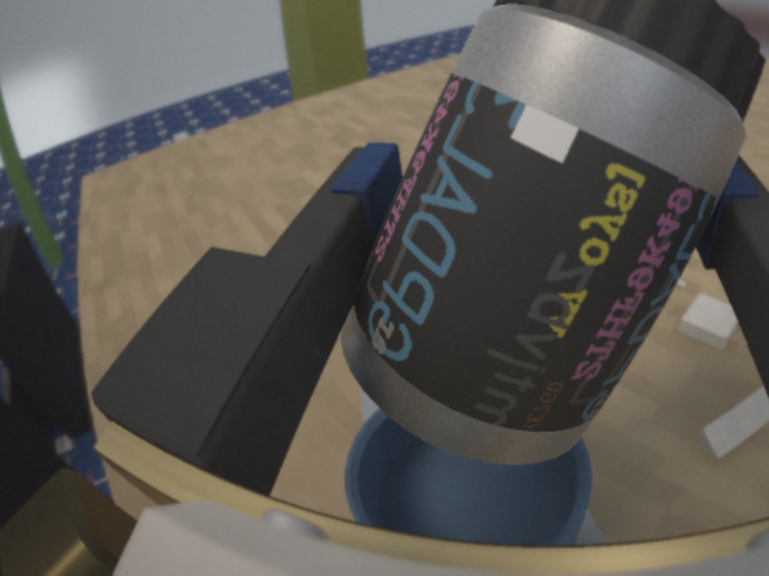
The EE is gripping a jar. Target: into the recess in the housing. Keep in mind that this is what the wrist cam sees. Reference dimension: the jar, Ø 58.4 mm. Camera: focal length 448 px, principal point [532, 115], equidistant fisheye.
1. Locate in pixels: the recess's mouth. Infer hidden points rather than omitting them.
[465, 470]

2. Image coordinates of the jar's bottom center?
[464, 374]

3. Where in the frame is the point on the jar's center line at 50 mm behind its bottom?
[564, 179]

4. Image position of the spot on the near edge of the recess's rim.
[493, 569]

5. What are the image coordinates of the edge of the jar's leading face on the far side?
[438, 311]

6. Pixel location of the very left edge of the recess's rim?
[356, 483]

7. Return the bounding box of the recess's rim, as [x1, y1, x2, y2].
[356, 385, 579, 570]

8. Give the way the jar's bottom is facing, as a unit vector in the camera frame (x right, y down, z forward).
[-0.43, 0.90, -0.02]

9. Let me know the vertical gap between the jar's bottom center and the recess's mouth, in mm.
45.2 mm

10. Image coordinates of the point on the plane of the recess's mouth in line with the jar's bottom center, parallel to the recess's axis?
[481, 455]

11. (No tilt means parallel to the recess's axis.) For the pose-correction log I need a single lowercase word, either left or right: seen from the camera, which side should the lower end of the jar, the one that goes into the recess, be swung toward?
right

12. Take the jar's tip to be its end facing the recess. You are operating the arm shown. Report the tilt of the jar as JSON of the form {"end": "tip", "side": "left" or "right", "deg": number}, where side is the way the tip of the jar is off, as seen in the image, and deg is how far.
{"end": "tip", "side": "left", "deg": 31}

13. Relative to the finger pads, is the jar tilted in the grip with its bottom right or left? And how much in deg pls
left, 25°

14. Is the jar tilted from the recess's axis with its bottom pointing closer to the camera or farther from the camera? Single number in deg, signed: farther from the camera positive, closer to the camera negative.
-14

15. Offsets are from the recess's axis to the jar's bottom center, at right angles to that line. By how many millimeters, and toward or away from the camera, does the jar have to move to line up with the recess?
4.1 mm toward the camera.

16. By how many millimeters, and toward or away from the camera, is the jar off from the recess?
4.1 mm away from the camera.

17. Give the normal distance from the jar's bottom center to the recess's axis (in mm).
6.9 mm
